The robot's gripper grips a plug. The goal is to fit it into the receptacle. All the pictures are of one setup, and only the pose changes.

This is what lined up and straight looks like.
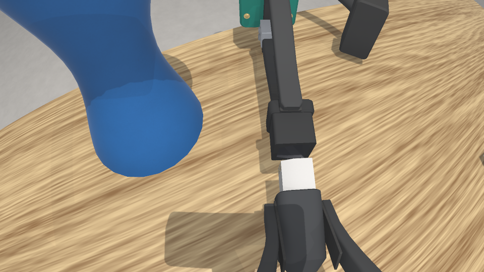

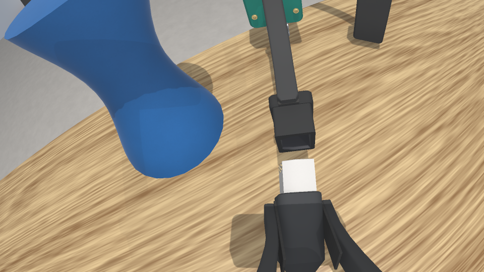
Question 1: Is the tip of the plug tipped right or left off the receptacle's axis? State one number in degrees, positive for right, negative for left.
1.4
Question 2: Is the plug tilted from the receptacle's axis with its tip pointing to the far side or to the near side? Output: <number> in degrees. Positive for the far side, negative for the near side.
-5.4
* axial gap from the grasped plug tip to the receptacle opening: 0.013 m

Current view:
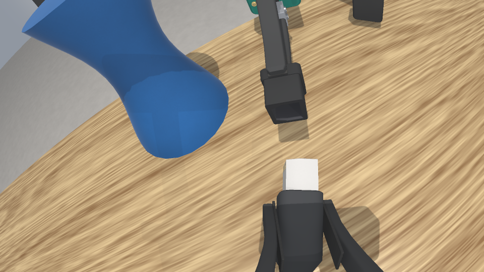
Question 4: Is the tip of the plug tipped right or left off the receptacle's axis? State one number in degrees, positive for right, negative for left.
4.6
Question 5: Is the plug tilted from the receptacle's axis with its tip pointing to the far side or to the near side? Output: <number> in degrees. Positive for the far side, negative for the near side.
-0.4
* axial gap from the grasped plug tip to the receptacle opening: 0.030 m

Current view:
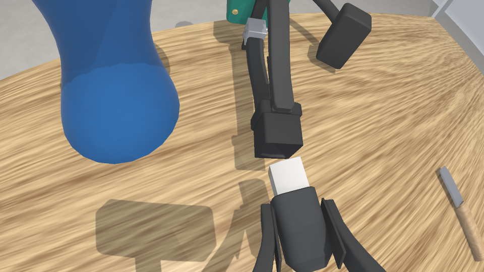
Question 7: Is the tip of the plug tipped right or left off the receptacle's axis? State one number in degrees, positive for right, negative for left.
-11.7
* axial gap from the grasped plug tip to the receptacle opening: 0.009 m
